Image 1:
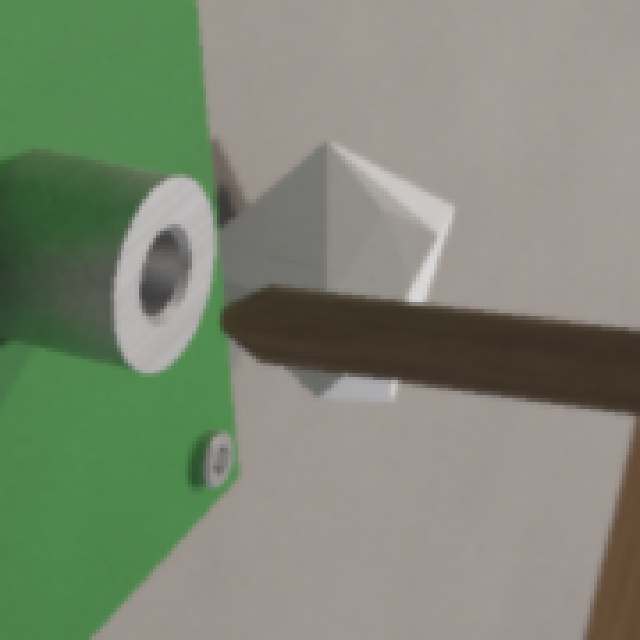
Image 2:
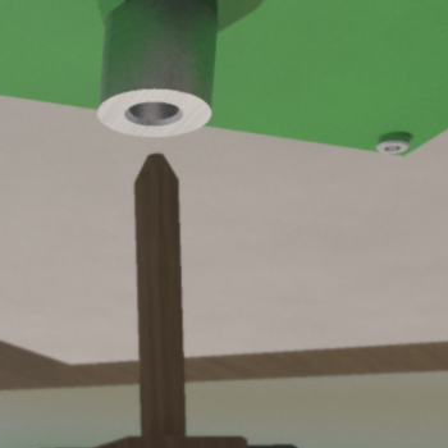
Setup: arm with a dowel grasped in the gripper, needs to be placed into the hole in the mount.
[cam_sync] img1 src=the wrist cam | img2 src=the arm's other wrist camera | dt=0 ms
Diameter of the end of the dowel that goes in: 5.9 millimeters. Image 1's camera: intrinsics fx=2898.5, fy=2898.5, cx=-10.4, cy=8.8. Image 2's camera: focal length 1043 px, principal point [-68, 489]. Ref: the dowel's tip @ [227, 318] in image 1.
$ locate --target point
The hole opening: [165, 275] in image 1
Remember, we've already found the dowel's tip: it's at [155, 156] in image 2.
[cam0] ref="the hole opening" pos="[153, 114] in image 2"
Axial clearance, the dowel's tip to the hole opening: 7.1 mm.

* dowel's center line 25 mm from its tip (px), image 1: [538, 359]
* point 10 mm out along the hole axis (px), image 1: [282, 300]
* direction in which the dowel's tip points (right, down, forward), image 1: [-0.81, -0.05, 0.58]
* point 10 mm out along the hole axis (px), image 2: [148, 185]
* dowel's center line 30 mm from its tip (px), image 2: [161, 380]
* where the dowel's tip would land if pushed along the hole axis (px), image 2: [159, 103]
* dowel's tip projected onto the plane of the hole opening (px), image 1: [144, 300]
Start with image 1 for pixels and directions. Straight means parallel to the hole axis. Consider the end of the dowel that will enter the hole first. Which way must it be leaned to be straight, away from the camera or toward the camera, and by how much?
Toward the camera, 4°
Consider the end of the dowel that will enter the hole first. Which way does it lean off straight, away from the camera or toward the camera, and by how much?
Away from the camera, 4°
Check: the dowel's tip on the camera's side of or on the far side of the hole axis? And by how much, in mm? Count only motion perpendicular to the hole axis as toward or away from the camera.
camera's side, 2 mm
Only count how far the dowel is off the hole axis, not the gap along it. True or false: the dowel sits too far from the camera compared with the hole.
False
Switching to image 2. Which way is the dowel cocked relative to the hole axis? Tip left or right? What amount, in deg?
left, 6°
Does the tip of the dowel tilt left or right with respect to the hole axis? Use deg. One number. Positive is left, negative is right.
6
